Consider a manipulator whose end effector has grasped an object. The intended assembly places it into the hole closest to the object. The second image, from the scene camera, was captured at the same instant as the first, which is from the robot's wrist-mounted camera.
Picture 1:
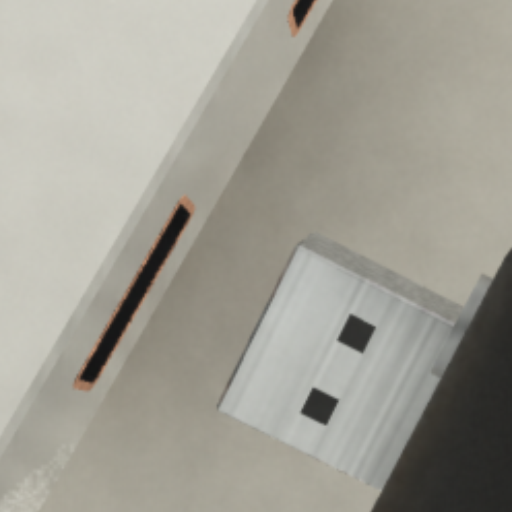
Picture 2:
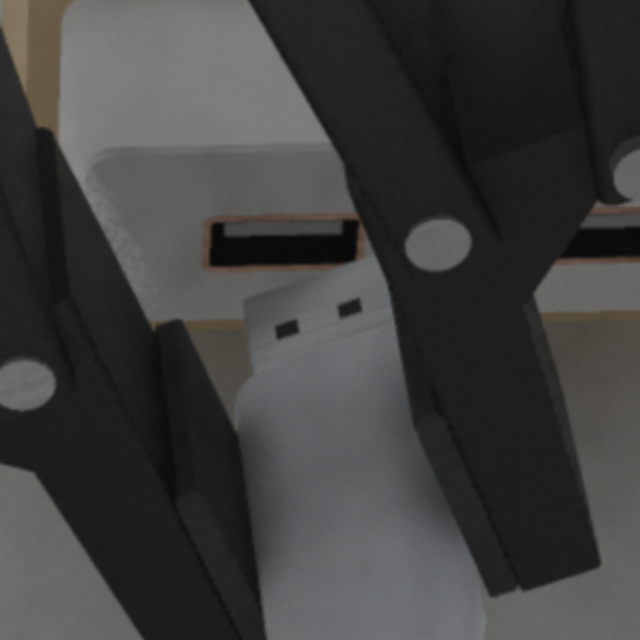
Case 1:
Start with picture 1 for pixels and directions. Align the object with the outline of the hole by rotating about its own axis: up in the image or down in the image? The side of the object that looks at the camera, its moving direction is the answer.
up
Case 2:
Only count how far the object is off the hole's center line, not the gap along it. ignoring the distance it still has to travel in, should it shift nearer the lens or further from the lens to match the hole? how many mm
further from the lens, 0.7 mm
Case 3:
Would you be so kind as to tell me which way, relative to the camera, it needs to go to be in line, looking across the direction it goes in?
Away from the camera
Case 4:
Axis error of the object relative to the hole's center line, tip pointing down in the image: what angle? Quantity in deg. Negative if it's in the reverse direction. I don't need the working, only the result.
0
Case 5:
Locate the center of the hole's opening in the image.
(136, 293)
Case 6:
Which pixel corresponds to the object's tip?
(264, 318)
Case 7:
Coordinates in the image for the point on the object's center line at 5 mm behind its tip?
(336, 354)
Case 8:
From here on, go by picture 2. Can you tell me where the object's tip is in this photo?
(320, 294)
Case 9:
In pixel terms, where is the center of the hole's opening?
(283, 242)
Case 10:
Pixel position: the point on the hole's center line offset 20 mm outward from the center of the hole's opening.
(309, 400)
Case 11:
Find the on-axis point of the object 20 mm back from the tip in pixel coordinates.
(347, 456)
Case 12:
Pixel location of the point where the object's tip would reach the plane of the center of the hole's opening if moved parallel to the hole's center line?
(310, 234)
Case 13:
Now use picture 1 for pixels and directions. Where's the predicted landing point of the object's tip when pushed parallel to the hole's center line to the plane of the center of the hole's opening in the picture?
(151, 262)
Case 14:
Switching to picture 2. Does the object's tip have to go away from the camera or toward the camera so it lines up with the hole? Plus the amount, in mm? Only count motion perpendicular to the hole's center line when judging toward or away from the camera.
0.4 mm away
